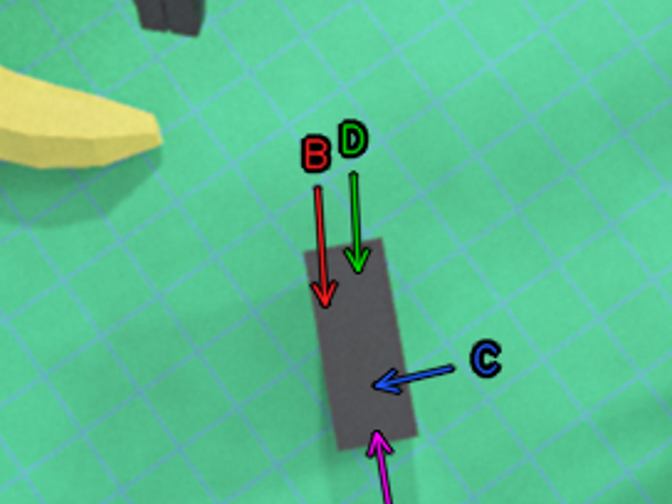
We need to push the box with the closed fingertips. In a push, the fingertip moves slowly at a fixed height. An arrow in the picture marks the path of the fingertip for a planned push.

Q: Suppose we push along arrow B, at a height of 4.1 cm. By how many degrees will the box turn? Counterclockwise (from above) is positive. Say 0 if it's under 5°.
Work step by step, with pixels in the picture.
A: The push goes from (317, 188) to (325, 304).
In the picture, it goes mostly down.
The center of mass is at (362, 352). Projected to the push's height, it's at (361, 348).
The push's line passes left of the center of mass.
Pushing down, left of the center of mass, turns it counterclockwise.
Answer: 6
